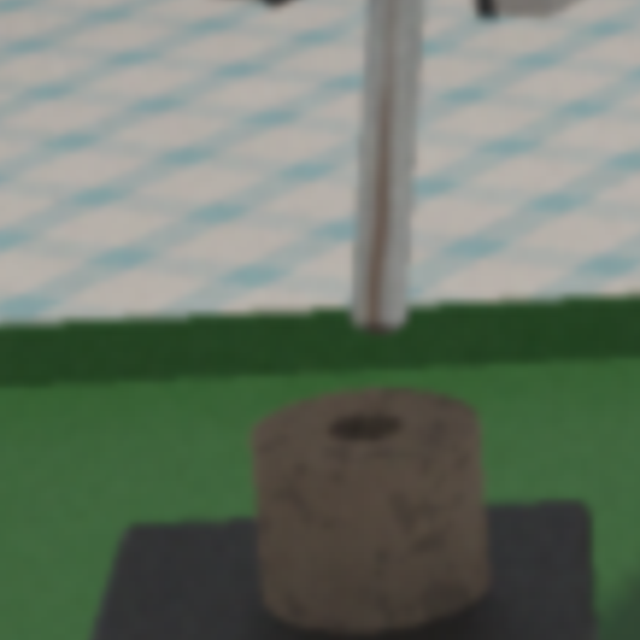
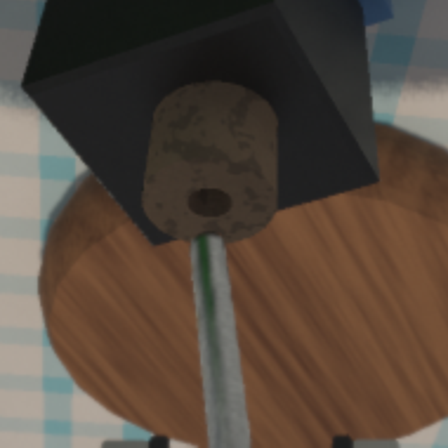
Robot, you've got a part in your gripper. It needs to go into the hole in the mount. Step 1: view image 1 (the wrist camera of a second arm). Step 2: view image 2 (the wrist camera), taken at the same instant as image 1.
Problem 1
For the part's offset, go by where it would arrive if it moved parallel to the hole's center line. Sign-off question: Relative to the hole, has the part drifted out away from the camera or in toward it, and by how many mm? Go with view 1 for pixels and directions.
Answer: Out away from the camera, 3 mm

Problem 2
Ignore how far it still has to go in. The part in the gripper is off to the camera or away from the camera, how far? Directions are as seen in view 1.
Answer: Away from the camera, 3 mm.

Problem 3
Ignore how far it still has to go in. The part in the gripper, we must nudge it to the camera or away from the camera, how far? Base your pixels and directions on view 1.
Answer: To the camera, 3 mm.

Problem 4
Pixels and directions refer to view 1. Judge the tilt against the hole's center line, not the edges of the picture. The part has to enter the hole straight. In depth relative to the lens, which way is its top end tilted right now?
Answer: Toward the lens

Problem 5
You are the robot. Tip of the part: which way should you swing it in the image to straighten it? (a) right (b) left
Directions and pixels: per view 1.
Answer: a

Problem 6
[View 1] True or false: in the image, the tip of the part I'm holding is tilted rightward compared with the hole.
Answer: False

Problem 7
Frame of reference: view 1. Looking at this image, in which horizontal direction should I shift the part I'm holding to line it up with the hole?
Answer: To the left.

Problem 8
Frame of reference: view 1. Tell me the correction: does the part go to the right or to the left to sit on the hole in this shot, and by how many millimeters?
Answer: To the left, 2 millimeters
